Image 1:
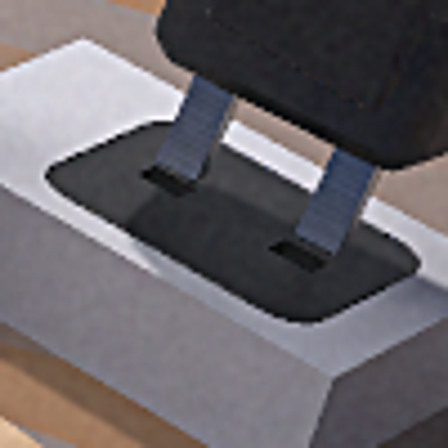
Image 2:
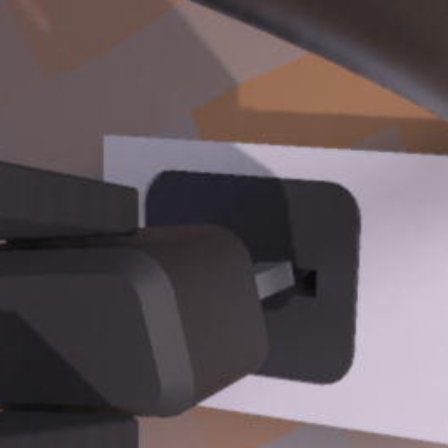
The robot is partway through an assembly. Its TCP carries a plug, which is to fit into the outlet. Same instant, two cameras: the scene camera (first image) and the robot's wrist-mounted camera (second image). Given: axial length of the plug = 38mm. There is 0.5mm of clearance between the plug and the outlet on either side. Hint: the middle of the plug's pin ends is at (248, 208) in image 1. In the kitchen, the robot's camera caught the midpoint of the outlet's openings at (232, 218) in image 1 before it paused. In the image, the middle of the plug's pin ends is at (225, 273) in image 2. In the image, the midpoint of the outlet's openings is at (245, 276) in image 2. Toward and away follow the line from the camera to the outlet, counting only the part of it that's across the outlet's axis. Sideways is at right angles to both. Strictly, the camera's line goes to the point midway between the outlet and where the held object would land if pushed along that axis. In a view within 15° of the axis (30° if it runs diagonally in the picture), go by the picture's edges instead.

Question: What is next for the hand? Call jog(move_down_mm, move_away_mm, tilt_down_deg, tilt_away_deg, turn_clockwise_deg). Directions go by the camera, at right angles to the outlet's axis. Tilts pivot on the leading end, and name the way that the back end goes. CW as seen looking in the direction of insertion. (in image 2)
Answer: jog(0.7, -1.9, -12, -2, 7)
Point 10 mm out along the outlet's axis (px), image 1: (253, 158)
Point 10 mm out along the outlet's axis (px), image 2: (208, 278)
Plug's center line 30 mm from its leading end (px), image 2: (91, 323)
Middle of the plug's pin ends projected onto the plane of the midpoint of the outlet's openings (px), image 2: (236, 273)
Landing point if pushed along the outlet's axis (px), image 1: (242, 225)
